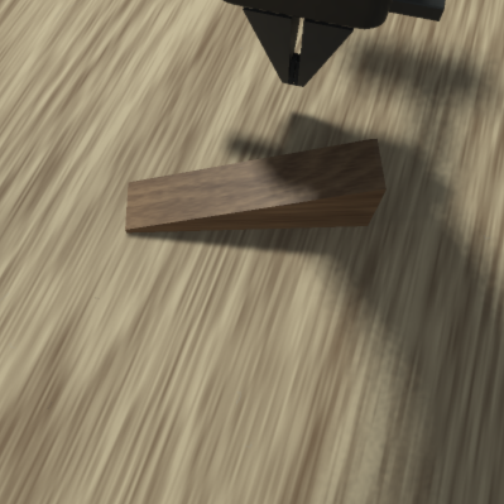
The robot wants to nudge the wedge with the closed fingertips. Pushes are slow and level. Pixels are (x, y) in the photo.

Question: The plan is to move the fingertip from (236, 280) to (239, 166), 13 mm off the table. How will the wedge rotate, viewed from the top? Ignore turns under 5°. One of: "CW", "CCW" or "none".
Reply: CW
